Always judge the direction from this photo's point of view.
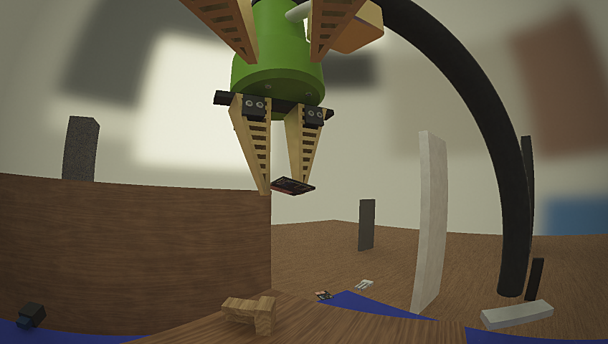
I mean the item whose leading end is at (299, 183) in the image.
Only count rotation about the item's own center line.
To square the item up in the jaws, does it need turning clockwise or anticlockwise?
anticlockwise
